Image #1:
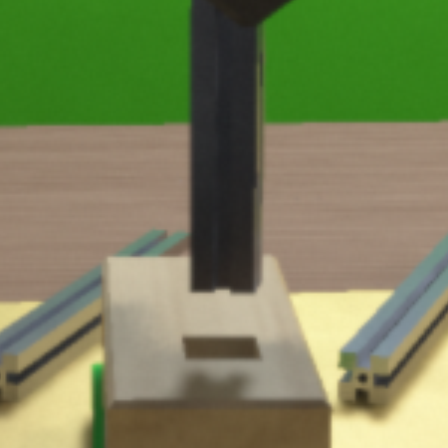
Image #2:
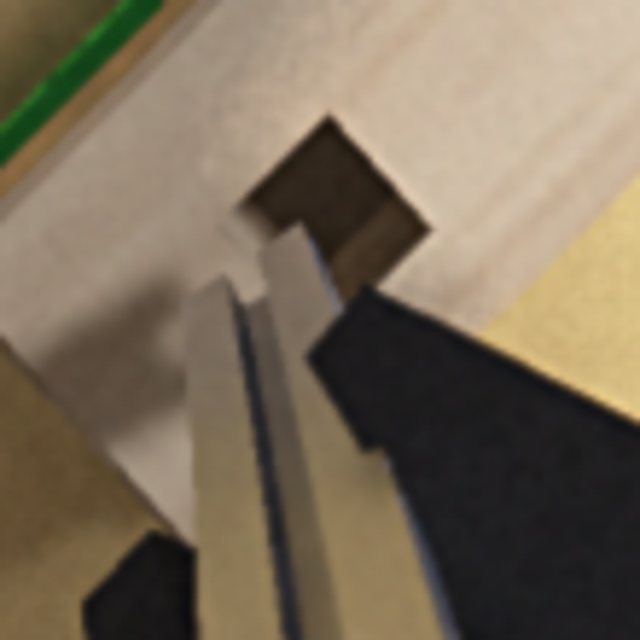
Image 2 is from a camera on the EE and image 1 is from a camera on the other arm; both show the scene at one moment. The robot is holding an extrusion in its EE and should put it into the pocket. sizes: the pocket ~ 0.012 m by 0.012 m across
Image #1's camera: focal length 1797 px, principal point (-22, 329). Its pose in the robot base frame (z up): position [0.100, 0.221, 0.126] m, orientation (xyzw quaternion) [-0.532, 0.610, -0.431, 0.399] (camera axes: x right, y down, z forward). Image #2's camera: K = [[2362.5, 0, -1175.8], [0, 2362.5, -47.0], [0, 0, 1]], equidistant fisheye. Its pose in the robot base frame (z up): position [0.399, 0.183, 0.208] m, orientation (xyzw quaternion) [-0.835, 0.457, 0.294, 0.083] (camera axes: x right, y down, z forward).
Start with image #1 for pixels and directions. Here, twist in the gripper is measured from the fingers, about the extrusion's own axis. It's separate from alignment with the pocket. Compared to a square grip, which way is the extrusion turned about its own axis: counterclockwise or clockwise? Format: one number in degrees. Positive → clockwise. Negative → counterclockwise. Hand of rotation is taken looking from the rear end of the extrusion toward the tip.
19

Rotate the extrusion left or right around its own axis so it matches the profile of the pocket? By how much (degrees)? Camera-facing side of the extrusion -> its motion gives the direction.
Right, 12°

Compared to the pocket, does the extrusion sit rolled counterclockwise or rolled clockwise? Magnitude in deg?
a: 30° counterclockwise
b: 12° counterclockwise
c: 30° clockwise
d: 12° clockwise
d

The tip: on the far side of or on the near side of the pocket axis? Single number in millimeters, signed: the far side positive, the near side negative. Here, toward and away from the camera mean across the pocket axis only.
-5.1

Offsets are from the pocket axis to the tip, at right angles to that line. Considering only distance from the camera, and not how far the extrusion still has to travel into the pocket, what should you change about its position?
Move it farther from the camera

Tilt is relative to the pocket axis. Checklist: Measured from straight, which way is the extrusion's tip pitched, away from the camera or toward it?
The tip is pitched 5° toward the camera.

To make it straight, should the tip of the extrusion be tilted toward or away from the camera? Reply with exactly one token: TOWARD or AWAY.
AWAY
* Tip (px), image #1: (226, 287)
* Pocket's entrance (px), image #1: (221, 347)
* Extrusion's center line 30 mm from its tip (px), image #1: (227, 93)
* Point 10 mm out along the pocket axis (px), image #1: (222, 287)
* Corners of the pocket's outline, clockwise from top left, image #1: (181, 336), (255, 335), (262, 359), (185, 360)
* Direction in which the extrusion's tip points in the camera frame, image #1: [0.02, 0.97, 0.23]
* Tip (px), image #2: (275, 323)
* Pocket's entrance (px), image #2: (324, 228)
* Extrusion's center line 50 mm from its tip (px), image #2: (327, 547)
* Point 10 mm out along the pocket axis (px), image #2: (326, 263)
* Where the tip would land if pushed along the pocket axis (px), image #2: (276, 278)
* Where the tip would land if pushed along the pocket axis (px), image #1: (225, 358)

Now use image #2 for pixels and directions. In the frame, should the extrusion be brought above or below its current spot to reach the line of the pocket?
Above

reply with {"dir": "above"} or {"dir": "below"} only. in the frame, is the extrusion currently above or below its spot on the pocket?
{"dir": "below"}
